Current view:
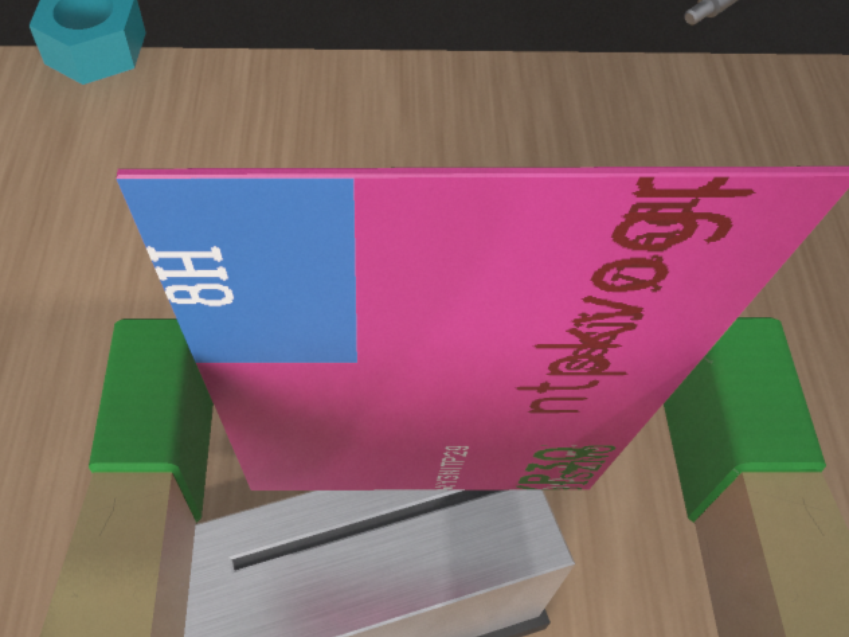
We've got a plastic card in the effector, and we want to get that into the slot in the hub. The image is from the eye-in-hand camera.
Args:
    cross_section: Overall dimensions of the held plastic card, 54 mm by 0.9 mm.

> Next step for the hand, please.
Tilt the plastic card's back end 5.6° away from the camera, pivoting on its bottom. Twist it 16.9° counterclockwise, as seen from its back end. Move the plastic card 7.1 mm left and 3.2 mm away from the camera. Then push it straight in.
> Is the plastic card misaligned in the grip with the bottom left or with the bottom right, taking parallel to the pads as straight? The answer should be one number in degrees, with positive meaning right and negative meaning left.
0.1
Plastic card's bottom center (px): (419,487)
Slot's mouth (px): (375,521)
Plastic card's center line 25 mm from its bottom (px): (430,437)
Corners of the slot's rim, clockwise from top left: (232,558), (507,476), (511,486), (235,569)
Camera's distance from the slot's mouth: 17.1 cm
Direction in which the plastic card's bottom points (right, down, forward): [0.01, 0.47, 0.88]
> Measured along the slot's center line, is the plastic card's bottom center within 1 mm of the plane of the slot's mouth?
No
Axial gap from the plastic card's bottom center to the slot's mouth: 28.3 mm
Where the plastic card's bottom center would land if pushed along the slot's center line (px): (411,542)
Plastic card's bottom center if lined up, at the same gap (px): (377,464)
